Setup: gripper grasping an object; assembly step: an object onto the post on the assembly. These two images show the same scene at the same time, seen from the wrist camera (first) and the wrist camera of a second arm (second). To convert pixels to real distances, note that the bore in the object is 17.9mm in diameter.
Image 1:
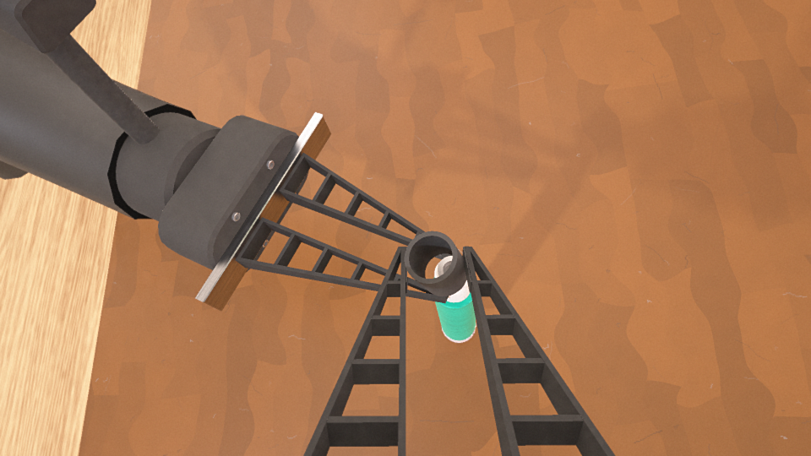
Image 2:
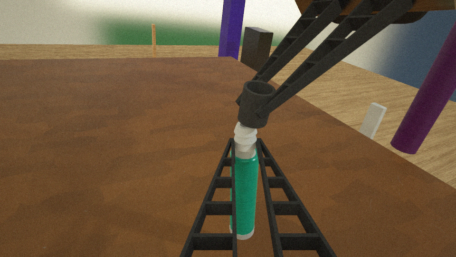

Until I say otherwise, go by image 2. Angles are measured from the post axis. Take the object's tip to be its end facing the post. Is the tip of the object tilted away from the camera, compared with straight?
Yes
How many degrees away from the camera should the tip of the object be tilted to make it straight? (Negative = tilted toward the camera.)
-6°
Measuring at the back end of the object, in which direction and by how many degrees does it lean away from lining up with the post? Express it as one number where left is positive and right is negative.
-9°
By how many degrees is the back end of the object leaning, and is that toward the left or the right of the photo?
9°, toward the right.
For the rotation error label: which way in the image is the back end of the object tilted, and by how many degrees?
Right, 9°
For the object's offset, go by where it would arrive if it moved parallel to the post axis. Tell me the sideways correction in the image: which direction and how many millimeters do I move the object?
Left, 4.5 mm
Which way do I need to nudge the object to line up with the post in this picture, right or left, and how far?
Left, 4.5 mm
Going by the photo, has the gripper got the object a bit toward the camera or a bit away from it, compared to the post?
A bit toward the camera, 1.5 mm.
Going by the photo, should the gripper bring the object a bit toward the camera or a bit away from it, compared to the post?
A bit away from the camera, 1.5 mm.
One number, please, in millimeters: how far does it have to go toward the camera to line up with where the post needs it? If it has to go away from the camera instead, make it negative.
-1.5 mm
